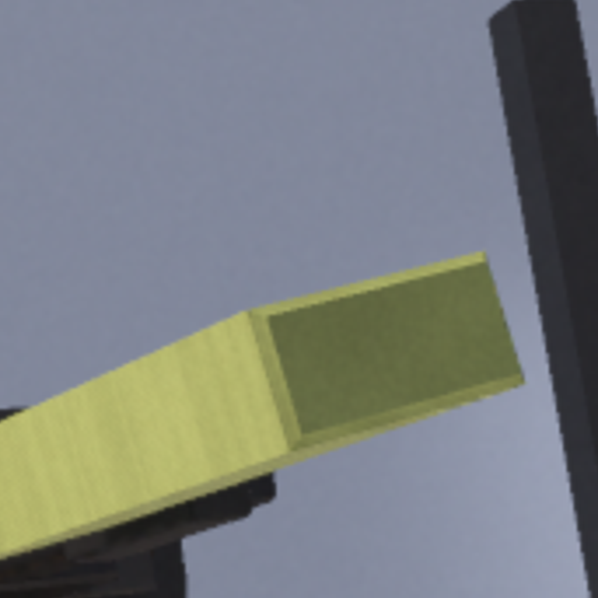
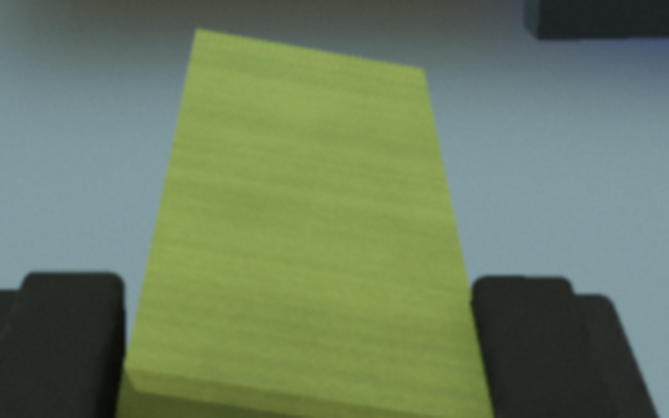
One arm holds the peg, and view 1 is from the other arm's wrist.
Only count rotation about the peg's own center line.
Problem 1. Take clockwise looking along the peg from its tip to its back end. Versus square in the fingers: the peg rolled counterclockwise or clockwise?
counterclockwise
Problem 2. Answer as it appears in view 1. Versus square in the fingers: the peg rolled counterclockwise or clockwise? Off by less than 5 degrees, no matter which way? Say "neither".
counterclockwise
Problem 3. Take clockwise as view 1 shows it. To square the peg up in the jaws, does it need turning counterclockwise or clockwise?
clockwise
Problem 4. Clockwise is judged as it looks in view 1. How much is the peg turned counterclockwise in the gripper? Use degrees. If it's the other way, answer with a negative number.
9.6
